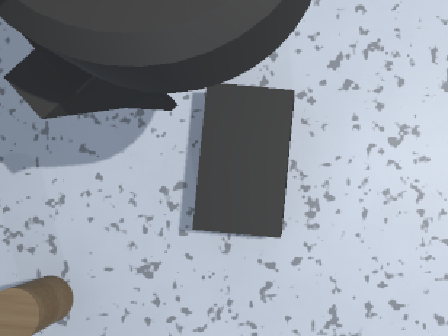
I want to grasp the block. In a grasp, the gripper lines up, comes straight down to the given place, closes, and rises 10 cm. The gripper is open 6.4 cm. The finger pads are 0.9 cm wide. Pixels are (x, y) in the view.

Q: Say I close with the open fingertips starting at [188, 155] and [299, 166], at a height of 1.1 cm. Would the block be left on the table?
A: No
